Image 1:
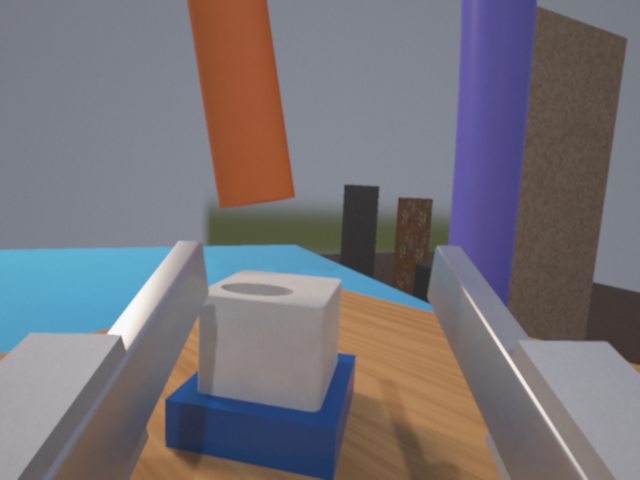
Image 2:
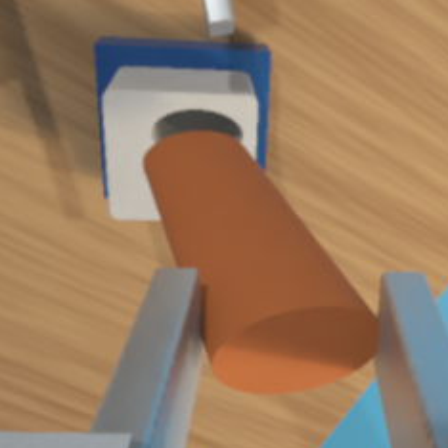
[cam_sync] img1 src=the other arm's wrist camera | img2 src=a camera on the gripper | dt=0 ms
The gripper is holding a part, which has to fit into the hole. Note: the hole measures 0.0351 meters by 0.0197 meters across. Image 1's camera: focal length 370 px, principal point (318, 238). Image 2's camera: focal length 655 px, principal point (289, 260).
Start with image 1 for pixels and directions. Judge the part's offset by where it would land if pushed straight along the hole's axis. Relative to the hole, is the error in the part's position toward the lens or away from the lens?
Toward the lens
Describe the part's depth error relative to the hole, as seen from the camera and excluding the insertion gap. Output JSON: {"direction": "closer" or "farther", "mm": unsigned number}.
{"direction": "closer", "mm": 2.9}
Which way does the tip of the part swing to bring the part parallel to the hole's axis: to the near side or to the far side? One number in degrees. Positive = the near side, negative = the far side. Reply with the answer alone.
-5
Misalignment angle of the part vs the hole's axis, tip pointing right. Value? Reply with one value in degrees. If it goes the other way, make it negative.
10
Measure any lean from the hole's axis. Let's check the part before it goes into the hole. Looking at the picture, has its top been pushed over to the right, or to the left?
Left
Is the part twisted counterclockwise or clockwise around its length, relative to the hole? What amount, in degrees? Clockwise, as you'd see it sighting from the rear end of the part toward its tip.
Counterclockwise, 3°
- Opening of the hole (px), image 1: (257, 289)
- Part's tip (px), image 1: (257, 202)
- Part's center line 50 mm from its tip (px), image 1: (239, 88)
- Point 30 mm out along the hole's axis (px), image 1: (258, 225)
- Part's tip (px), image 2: (196, 159)
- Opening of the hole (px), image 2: (197, 134)
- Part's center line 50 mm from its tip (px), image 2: (231, 223)
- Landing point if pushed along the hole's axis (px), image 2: (197, 126)
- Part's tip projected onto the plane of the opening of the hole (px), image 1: (254, 290)
